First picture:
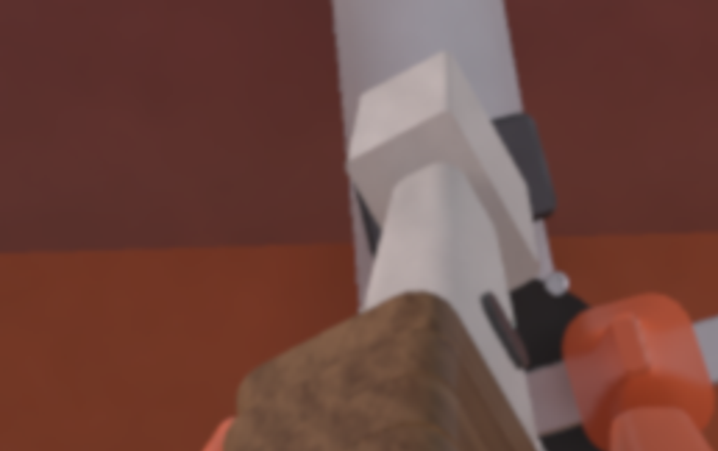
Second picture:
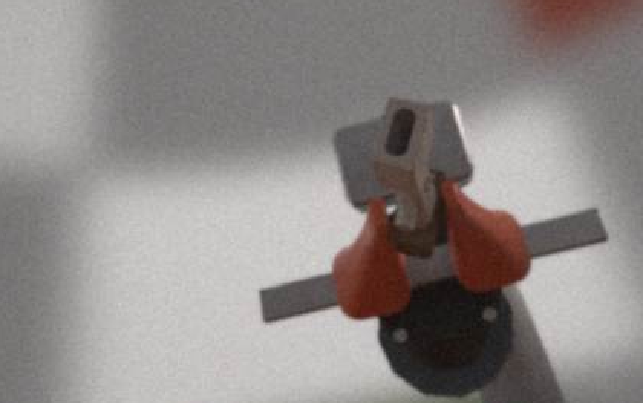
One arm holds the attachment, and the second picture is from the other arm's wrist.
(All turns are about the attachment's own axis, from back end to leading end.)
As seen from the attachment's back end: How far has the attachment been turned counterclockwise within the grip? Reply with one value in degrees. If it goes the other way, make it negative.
28
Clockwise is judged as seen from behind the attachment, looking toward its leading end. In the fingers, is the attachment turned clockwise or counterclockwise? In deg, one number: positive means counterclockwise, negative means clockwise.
28
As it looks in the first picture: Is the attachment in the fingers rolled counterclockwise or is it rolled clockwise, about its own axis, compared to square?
Counterclockwise
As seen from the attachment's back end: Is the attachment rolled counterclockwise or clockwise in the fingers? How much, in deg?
Counterclockwise, 28°
